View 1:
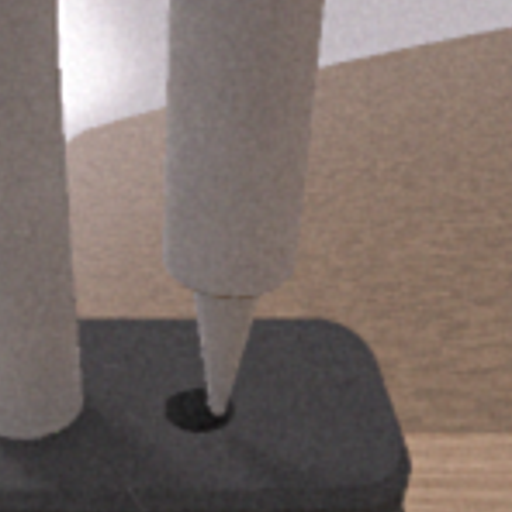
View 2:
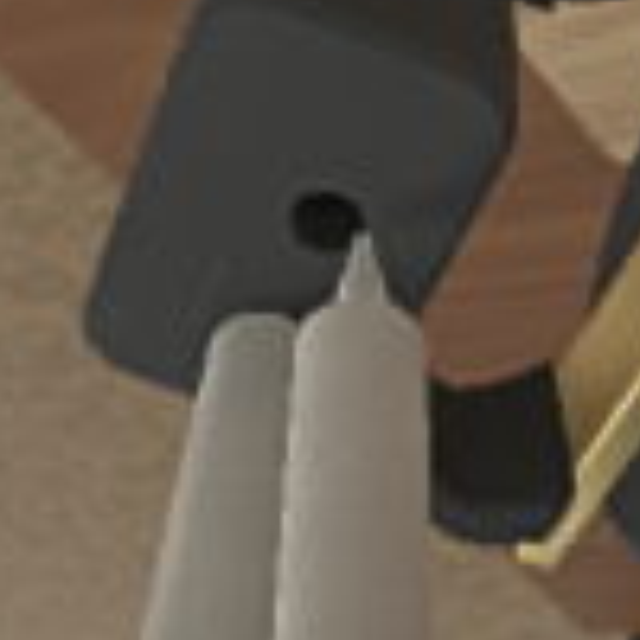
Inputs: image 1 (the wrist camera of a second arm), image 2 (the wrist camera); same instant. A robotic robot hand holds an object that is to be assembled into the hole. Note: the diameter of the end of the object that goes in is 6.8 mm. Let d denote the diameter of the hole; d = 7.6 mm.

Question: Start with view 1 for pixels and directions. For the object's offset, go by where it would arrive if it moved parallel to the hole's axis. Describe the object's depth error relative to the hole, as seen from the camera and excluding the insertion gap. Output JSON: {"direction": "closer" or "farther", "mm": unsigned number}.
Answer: {"direction": "closer", "mm": 3.5}

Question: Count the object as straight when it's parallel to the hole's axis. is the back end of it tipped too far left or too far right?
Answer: right

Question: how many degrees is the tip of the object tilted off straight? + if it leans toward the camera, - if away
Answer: -3°

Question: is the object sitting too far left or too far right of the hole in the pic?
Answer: too far right

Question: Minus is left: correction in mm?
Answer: -1.9 mm
